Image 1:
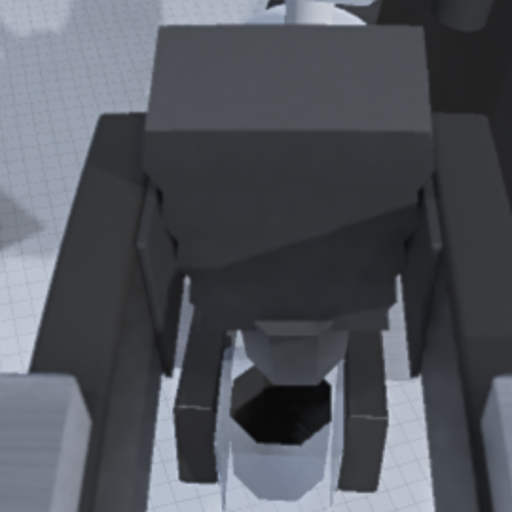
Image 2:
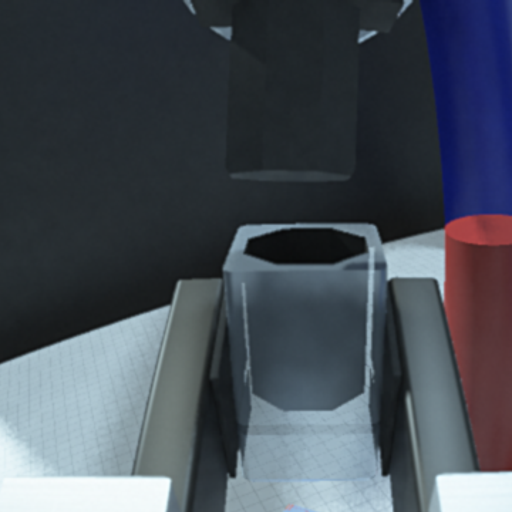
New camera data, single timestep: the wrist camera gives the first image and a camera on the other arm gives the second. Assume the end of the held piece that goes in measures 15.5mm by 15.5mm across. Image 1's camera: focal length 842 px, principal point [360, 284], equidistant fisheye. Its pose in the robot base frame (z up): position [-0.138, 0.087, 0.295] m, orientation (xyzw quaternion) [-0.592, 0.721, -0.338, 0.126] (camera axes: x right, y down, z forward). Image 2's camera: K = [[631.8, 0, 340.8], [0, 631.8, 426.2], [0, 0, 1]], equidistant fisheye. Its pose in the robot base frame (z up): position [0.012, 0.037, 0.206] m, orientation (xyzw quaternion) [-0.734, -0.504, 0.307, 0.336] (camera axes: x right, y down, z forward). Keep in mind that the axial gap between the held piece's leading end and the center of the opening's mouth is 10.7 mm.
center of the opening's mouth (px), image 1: [281, 400]
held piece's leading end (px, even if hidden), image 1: [295, 339]
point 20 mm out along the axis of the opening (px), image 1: [283, 330]
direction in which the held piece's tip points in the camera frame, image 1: [-0.06, 0.38, 0.92]
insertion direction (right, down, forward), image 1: [-0.10, 0.63, 0.77]
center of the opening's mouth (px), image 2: [306, 244]
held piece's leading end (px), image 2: [289, 176]
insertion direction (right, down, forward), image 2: [-0.01, 0.83, 0.56]
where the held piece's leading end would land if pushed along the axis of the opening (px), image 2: [291, 256]
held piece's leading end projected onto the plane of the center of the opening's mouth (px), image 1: [293, 376]

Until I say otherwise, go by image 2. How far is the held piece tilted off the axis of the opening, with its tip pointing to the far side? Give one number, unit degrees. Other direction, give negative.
-17

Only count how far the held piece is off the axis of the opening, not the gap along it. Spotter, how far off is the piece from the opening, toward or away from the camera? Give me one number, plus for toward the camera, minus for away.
+4.9 mm

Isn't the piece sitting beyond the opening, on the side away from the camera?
No

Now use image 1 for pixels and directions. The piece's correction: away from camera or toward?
Toward the camera.

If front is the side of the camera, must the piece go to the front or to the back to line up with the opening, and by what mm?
To the front, 4.9 mm.
